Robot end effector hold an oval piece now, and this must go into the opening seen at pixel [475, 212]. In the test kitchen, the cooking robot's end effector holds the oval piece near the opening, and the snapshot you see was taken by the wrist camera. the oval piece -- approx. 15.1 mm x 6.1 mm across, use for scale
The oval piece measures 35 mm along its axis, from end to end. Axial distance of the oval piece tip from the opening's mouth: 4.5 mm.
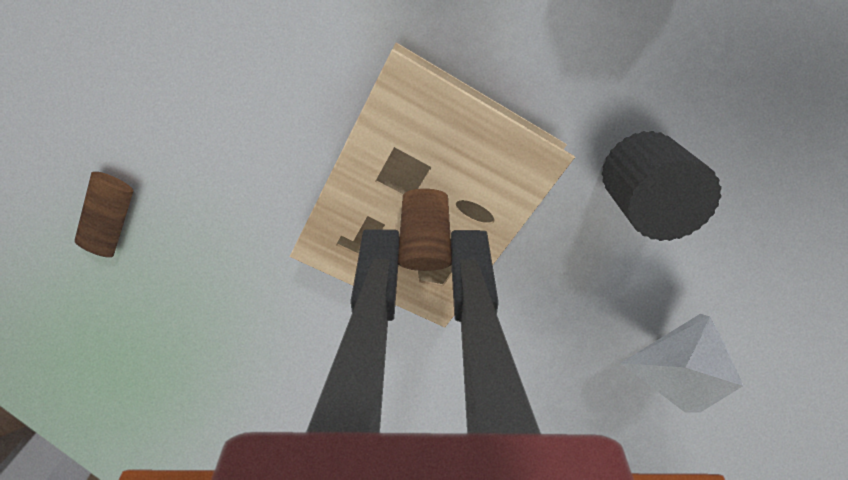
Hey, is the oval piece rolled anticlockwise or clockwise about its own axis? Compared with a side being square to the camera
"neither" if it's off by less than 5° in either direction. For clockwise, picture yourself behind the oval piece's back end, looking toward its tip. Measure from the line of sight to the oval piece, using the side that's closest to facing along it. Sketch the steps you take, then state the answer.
Across its tip, its midline runs from (405, 195) to (445, 195)
Square to the camera, that would run from (405, 195) to (445, 195)
So it's rolled about 0°
Answer: neither
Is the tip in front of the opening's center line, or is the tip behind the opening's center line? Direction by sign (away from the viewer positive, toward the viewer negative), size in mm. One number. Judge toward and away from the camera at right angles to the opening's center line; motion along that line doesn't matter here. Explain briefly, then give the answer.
Tip at (425, 195), opening at (475, 212)
Gap along the axis ≈ 4.5 mm
Pushed straight in, it lands at (425, 189)
Its miss has a component of 25.2 px toward the viewer
Scale that way ≈ 2.62 px/mm
Offset = 25.2 / 2.62 = 9.6 mm
Answer: -9.6
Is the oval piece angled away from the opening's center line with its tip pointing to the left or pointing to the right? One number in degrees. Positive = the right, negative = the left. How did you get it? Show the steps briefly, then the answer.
Tip at (425, 195)
30 mm back along its center line: (424, 252)
If it were straight, that would be at (422, 240)
The difference has a component of 1.6 px to the right
At about 3.56 px/mm, that's 1.6 / 3.56 = 0.4 mm
Its back end leans asin(0.4 / 30) = 1° that way, so its tip points to the left
Answer: -1
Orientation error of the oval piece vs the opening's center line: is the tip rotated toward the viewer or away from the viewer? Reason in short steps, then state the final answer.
Tip at (425, 195)
30 mm back along its center line: (424, 252)
If it were straight, that would be at (422, 240)
The difference has a component of 12.5 px away from the viewer
At about 3.06 px/mm, that's 12.5 / 3.06 = 4.1 mm
Its back end leans asin(4.1 / 30) = 8° that way, so its tip points toward the viewer
Answer: Toward
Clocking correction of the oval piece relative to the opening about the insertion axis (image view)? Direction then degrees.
CW 29 deg
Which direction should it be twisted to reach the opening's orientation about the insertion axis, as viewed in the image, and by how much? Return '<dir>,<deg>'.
clockwise,29
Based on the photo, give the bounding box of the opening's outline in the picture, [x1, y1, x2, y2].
[455, 200, 494, 224]
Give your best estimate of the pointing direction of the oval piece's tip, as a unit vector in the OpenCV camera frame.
[0.00, -0.61, 0.79]
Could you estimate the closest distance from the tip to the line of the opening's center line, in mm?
19.3
